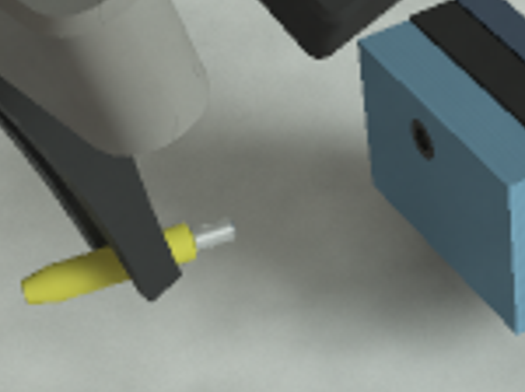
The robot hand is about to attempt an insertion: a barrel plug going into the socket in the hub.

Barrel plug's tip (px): (233, 227)
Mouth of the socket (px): (422, 139)
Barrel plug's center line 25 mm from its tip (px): (133, 258)
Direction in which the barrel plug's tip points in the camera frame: [0.90, -0.29, 0.31]
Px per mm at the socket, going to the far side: 1.5
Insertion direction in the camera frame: [0.83, -0.38, 0.40]
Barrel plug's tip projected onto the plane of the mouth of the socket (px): (423, 145)
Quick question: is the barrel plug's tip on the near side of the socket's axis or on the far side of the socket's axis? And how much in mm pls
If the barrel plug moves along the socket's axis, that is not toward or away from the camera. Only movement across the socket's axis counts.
Can't tell exactly from this view: probably between 4.0 mm to the near side and 6.0 mm to the far side. I'd look again from closer, or from another side.
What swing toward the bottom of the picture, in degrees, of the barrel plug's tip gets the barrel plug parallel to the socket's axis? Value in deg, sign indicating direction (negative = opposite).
-6
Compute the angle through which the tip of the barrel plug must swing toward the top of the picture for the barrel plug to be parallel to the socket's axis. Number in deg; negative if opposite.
6
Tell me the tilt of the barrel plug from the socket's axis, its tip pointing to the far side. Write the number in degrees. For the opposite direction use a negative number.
-6
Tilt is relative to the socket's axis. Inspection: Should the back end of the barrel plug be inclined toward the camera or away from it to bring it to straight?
The back end should be inclined 6° toward the camera.
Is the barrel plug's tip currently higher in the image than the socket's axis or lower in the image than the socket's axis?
Lower
